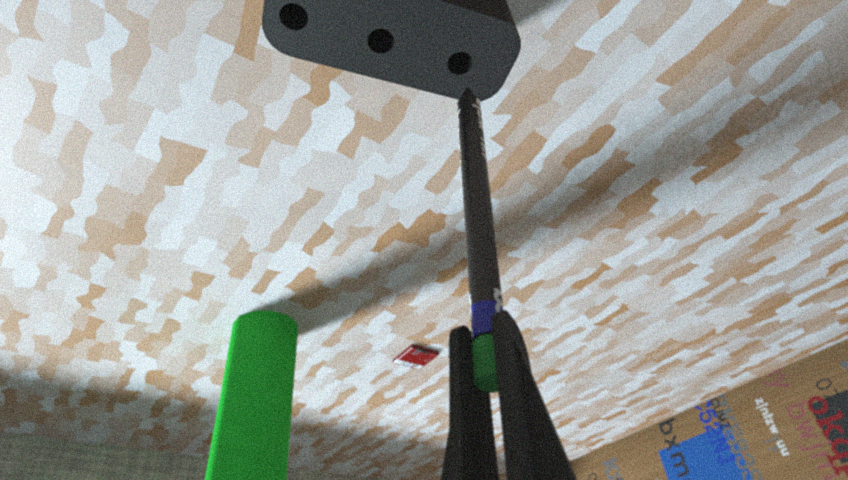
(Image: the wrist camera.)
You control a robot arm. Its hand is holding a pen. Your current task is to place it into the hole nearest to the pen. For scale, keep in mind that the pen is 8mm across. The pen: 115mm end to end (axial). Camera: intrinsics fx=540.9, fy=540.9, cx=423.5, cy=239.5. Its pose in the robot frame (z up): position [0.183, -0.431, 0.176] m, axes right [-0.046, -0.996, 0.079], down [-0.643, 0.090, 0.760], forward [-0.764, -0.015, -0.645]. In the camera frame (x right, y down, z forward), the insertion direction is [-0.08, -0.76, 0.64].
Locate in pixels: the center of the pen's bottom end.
(467, 87)

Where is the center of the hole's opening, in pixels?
(459, 63)

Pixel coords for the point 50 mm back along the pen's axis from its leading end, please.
(475, 183)

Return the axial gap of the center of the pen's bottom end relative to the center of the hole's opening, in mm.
19.2 mm

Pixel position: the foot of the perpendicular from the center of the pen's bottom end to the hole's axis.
(466, 92)

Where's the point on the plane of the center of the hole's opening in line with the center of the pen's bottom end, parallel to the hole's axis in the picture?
(460, 57)

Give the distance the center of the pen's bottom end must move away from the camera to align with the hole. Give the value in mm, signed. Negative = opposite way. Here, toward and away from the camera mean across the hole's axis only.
2.2

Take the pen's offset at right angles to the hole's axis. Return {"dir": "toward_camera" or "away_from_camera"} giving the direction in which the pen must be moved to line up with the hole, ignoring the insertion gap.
{"dir": "away_from_camera"}

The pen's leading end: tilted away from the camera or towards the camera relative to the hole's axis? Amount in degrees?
away, 2 degrees

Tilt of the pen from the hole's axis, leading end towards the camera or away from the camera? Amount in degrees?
away, 2 degrees

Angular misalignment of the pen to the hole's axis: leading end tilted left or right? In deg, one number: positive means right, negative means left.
4

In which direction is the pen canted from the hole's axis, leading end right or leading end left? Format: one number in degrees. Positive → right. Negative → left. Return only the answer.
4

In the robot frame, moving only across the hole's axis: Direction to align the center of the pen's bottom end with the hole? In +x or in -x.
-x

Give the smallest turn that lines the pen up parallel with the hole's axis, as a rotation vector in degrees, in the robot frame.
[5, -1, 0]

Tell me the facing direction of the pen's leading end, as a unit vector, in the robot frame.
[-0.02, -0.08, -1.00]

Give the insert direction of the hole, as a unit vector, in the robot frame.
[0.00, 0.00, -1.00]
